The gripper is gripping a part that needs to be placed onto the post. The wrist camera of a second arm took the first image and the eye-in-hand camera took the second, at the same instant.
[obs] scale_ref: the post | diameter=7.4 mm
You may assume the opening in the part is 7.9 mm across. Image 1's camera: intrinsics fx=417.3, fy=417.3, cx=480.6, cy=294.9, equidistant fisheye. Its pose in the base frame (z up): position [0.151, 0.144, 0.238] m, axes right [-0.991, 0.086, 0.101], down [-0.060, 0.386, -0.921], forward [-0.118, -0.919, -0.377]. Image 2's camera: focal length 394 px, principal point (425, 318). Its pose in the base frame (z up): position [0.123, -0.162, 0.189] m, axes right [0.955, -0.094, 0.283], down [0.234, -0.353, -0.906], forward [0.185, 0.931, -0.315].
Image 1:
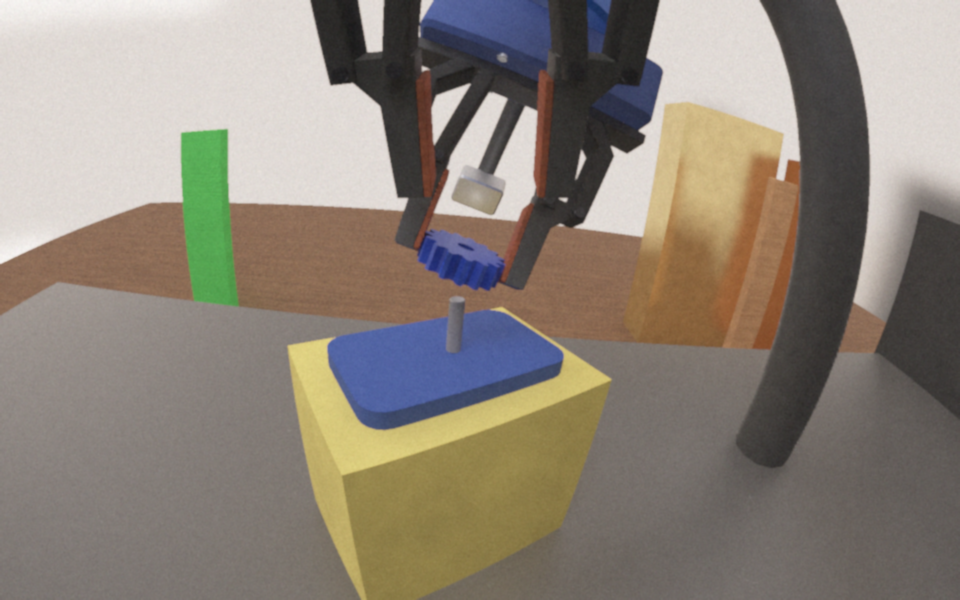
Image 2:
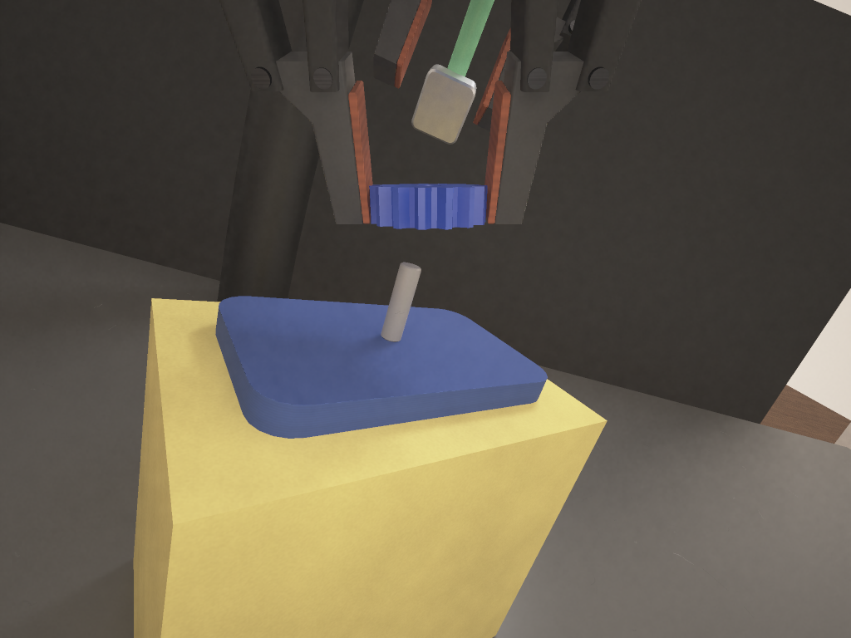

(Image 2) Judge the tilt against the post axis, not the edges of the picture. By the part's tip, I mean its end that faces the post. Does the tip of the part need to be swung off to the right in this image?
No.
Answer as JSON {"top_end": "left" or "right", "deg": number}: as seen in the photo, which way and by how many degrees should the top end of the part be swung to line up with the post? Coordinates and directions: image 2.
{"top_end": "right", "deg": 16}
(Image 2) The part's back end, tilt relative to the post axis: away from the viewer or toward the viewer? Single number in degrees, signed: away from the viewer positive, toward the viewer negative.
-2
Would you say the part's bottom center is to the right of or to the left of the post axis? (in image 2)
right
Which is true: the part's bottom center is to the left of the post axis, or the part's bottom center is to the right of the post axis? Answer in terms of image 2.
right
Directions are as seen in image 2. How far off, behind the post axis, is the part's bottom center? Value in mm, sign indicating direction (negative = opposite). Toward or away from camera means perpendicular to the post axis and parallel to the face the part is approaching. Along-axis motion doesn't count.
2.8
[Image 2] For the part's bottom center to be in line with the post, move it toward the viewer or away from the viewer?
toward
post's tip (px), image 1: (457, 299)
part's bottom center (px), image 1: (456, 270)
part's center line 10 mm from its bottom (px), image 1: (464, 249)
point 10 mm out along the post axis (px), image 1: (459, 278)
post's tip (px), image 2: (411, 265)
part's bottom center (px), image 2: (428, 221)
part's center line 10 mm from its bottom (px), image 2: (428, 189)
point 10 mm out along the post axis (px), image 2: (419, 236)
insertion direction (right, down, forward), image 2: [-0.28, 0.91, 0.32]
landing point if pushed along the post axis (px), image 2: (415, 265)
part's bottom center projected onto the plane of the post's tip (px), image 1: (454, 301)
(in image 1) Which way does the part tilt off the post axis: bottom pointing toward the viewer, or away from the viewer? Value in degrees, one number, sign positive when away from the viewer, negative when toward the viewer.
-1
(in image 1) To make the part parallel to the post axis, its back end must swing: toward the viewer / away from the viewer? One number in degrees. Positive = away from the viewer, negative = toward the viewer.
-1
